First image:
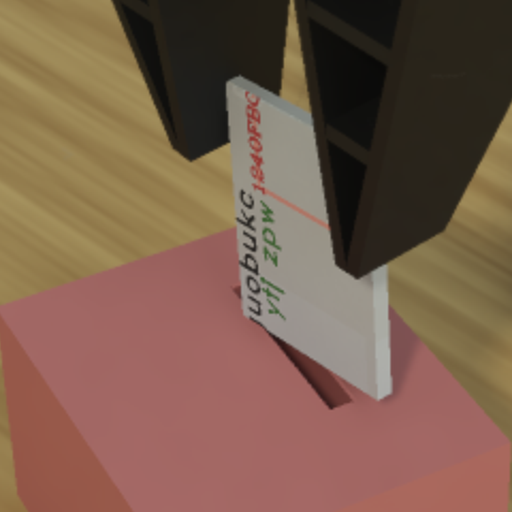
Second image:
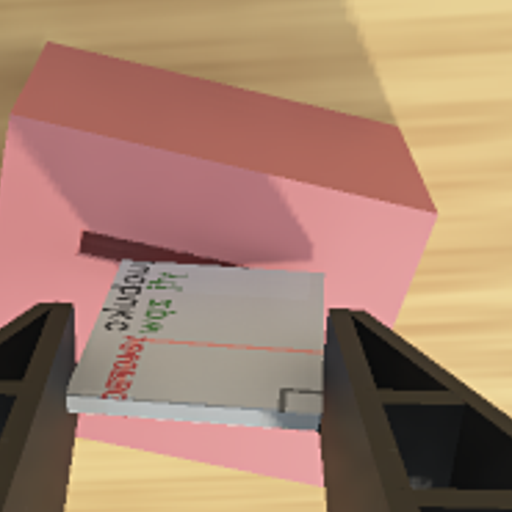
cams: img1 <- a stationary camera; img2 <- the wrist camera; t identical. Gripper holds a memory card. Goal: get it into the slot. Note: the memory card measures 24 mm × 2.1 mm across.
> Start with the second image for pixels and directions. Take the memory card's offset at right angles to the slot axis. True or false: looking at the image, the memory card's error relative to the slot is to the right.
True
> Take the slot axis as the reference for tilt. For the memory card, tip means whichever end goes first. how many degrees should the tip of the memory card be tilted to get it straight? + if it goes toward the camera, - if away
+2.2°
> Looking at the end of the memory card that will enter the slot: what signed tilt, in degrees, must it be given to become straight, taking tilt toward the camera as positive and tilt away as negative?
2.2°
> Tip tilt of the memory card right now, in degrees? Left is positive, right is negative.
-5.6°
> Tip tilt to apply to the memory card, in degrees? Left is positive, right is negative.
+5.6°
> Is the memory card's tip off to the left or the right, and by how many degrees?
The right, 5.6°
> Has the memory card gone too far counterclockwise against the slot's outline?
Yes
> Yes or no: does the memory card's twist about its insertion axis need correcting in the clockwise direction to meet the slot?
Yes
